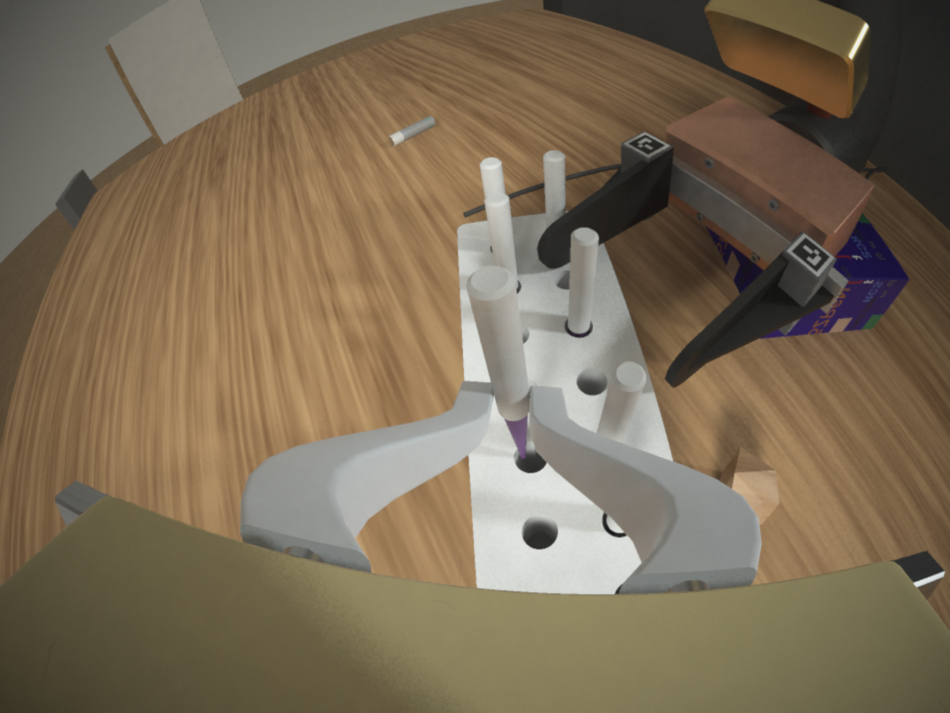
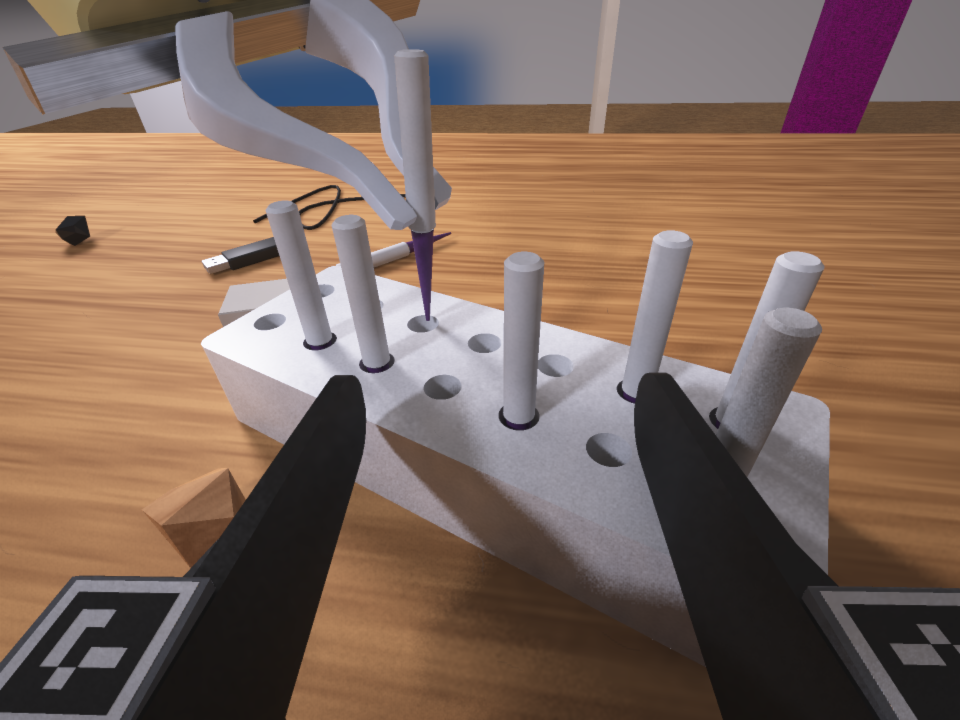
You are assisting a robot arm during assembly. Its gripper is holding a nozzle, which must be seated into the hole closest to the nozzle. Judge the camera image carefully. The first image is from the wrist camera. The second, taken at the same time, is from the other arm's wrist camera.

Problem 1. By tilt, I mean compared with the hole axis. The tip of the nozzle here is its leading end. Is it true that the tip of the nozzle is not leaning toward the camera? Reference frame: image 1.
No
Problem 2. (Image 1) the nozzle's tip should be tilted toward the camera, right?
no
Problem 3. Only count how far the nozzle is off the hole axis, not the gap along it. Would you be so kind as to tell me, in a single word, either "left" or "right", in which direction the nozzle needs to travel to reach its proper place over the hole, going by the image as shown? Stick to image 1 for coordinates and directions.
right
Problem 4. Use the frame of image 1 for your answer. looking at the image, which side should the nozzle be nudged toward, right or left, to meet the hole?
right
